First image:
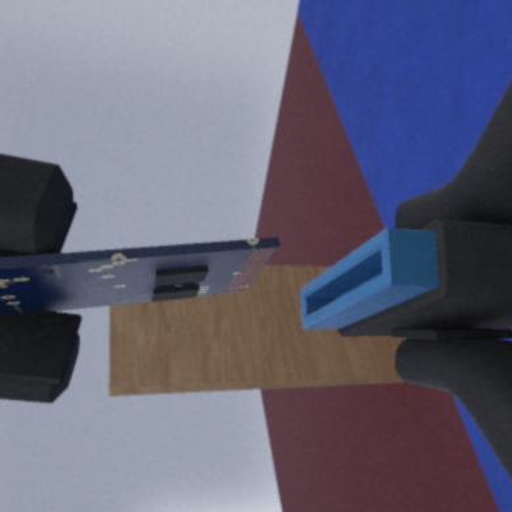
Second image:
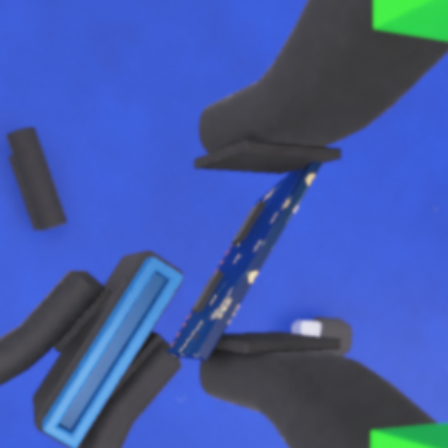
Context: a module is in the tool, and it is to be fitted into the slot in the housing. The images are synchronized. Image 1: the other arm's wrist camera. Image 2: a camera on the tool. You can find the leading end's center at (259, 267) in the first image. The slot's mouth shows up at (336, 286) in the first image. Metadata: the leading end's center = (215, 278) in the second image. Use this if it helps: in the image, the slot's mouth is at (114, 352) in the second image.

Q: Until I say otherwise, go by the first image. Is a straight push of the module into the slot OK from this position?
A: Not yet. Swing the module's back end 7.2° toward the top of the picture, pivoting on its leading end. Move the module 2.8 mm toward the bottom of the picture and 23.2 mm to the near side. Then push it straight in.

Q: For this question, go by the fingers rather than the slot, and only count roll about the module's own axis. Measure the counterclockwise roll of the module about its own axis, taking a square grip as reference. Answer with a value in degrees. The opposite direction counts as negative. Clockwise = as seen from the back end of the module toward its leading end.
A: -31.8
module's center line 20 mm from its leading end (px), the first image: (138, 278)
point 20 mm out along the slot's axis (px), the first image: (197, 284)
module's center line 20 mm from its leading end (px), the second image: (234, 267)
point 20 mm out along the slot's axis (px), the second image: (128, 363)
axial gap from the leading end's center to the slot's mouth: 6.6 mm
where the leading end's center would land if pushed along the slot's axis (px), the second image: (207, 278)
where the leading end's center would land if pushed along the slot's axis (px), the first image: (295, 268)

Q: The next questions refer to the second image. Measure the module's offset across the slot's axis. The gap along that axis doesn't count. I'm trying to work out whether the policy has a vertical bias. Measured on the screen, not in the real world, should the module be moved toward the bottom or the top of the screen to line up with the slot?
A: Bottom

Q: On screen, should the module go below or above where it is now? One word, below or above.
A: below
